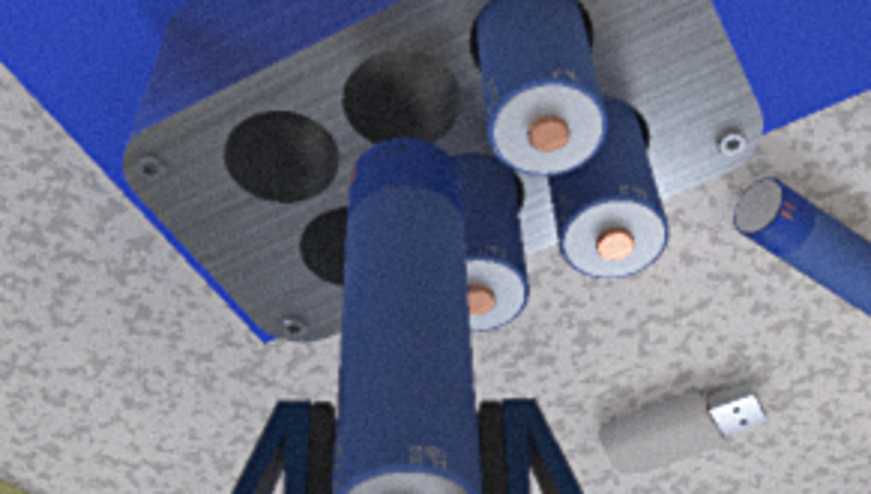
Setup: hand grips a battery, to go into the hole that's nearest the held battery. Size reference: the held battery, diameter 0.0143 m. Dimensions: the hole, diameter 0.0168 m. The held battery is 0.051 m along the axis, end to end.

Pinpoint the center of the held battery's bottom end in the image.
[405, 180]

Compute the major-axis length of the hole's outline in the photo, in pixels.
120 px

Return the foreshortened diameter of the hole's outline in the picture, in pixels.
99 px

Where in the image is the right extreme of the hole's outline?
[462, 101]

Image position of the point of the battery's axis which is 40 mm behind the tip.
[406, 429]

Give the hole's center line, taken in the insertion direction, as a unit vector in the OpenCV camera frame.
[-0.02, -0.59, 0.80]

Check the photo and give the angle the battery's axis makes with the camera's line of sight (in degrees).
39°

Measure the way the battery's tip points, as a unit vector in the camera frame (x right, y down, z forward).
[-0.02, -0.60, 0.80]

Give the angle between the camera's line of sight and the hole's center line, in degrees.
34°

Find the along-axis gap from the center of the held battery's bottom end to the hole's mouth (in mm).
15.3 mm

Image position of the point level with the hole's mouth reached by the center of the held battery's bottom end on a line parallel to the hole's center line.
[404, 113]

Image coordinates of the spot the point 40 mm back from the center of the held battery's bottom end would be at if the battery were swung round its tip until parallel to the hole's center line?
[406, 427]

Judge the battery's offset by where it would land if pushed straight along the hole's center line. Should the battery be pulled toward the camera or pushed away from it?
pulled

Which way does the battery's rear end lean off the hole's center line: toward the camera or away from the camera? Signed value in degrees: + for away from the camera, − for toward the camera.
0
